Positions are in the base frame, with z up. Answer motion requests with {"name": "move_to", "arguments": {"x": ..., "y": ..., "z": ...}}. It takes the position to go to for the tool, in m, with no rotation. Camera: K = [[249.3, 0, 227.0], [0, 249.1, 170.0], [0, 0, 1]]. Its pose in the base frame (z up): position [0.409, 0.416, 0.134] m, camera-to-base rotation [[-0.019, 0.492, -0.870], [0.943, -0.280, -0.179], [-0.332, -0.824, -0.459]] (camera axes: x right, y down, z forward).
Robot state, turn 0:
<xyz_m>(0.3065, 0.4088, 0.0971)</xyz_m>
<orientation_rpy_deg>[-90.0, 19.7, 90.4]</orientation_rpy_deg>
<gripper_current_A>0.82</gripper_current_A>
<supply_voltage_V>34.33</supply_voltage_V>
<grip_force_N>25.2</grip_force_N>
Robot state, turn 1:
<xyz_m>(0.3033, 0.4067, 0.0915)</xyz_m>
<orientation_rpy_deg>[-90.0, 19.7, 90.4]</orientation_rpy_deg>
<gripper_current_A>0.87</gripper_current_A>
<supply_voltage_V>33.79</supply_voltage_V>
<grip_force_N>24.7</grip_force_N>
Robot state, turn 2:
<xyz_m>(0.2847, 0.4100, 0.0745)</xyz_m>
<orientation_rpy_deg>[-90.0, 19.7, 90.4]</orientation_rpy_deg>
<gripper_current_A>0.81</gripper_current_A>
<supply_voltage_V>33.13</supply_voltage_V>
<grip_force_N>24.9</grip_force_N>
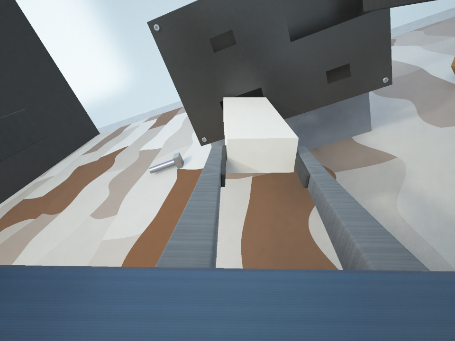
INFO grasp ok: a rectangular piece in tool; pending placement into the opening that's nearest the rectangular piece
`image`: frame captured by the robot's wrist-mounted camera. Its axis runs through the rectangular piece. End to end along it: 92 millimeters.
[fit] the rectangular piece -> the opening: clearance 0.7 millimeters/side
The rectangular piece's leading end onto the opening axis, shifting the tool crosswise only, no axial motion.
{"name": "move_to", "arguments": {"x": 0.2847, "y": 0.4101, "z": 0.0755}}

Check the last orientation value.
[-90.0, 19.7, 90.4]

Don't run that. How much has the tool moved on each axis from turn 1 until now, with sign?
(-0.0186, 0.0033, -0.0170)

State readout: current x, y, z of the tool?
(0.2847, 0.4100, 0.0745)
